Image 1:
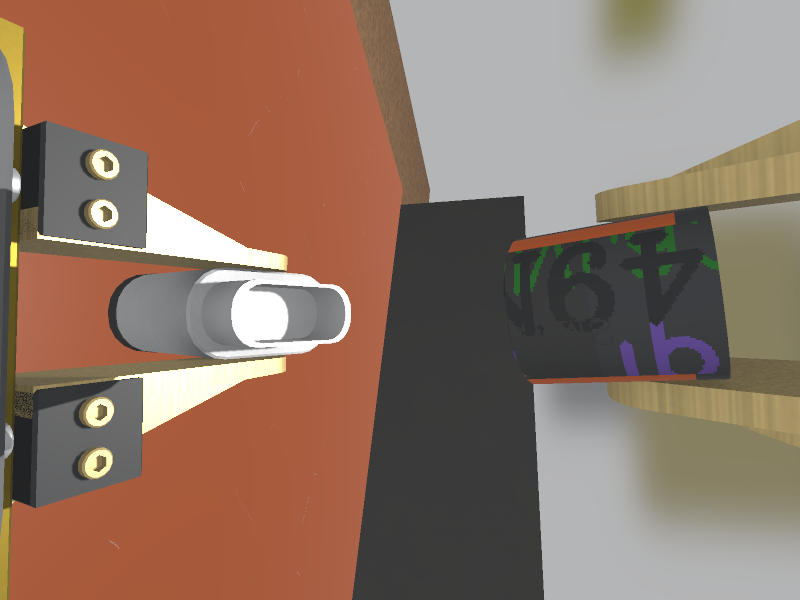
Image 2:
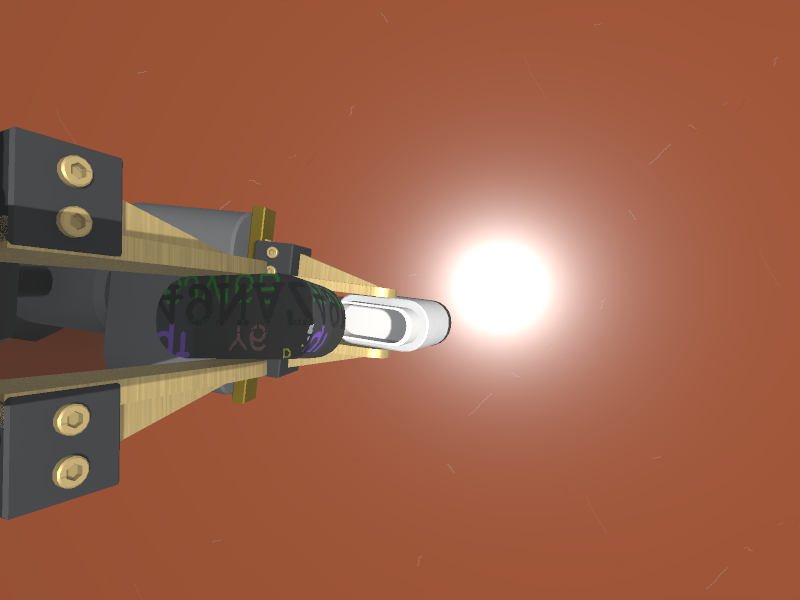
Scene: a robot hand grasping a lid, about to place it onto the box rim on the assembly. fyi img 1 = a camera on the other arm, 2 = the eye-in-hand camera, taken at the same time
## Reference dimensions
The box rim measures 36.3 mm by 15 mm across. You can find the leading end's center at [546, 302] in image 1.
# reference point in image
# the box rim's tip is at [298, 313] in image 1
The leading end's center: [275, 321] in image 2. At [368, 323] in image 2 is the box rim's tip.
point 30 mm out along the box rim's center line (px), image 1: [398, 314]
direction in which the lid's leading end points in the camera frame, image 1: [-0.85, 0.11, 0.51]
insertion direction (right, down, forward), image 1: [-0.79, 0.01, 0.61]
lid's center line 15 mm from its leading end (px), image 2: [248, 318]
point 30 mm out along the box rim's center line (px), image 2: [333, 325]
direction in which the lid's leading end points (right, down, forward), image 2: [0.21, 0.10, 0.97]
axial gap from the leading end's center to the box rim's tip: 61 mm
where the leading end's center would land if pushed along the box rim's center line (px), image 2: [363, 317]
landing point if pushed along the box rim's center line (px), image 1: [291, 304]
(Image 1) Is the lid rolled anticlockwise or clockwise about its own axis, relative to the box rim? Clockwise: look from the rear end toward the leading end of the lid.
anticlockwise
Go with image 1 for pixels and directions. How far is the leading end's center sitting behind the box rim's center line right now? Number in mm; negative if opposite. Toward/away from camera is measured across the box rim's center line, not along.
-2
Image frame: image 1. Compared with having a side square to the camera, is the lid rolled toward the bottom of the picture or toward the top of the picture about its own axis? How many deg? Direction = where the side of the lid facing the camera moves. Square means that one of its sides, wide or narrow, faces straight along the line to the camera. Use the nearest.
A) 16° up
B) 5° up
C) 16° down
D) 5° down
D
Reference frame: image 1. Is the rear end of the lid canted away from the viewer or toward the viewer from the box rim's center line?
away
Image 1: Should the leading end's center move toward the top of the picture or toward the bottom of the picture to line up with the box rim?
down
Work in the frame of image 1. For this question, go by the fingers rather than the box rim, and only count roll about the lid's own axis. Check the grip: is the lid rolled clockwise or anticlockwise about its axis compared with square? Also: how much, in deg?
0°
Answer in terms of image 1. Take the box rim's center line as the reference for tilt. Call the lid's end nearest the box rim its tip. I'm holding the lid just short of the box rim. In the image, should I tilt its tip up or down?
Up
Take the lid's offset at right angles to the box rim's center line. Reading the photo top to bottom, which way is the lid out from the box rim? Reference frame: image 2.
Toward the top
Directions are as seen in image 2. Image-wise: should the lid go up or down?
Down
